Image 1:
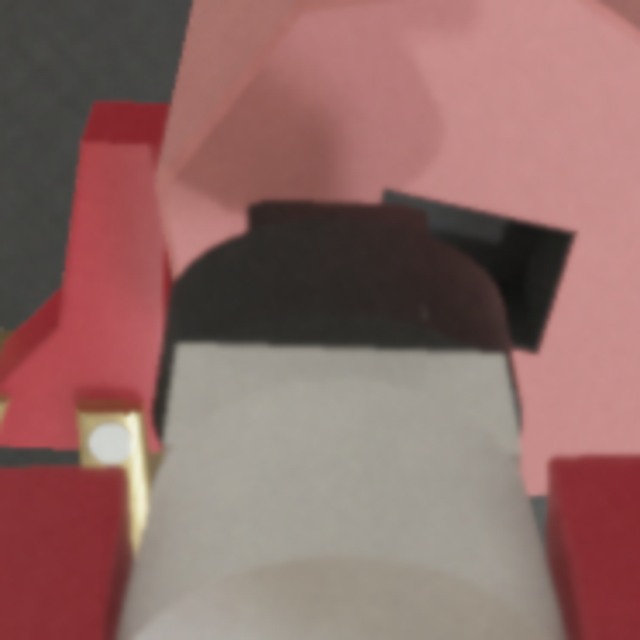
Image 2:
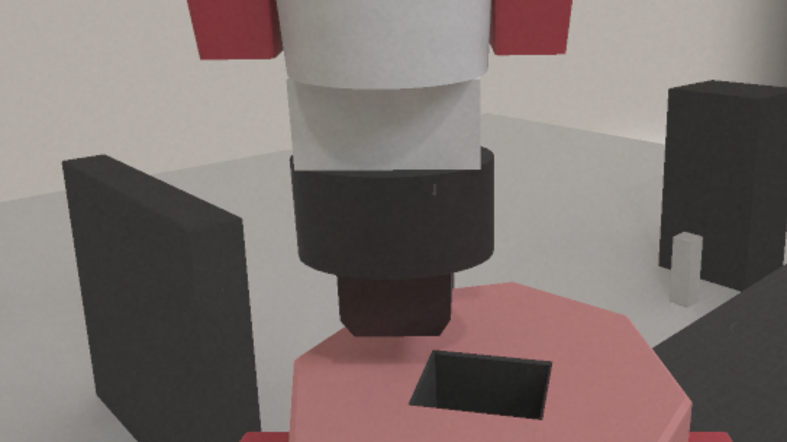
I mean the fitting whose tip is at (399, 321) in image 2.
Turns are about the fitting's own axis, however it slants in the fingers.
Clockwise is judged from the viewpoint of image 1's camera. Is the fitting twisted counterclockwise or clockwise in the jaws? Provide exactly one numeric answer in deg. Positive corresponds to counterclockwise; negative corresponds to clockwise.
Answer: -4

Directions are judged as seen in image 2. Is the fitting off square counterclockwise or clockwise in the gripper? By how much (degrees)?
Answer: Clockwise, 4 degrees

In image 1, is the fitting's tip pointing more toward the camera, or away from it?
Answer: Away

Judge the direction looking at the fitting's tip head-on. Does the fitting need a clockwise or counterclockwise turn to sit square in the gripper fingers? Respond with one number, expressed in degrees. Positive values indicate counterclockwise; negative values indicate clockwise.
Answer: -4
